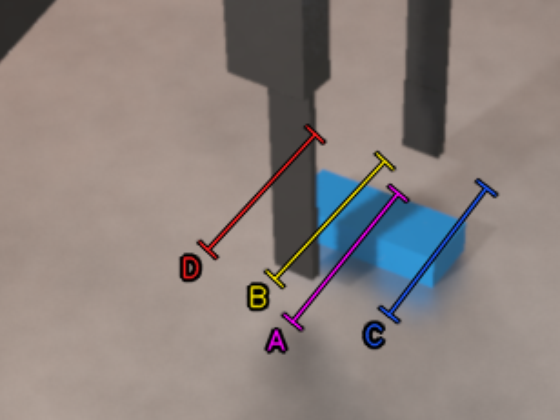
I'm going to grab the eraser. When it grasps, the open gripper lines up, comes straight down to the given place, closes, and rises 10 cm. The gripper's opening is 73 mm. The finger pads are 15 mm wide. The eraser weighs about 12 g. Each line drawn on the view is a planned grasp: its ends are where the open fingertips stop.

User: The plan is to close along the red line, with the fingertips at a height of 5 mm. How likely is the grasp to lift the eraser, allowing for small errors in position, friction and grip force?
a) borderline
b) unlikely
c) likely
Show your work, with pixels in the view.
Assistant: Open fingertips: (207, 249) and (315, 134)
Way in: clear.
Between the pads: nothing. They close 8 mm to the side of it.
Answer: b
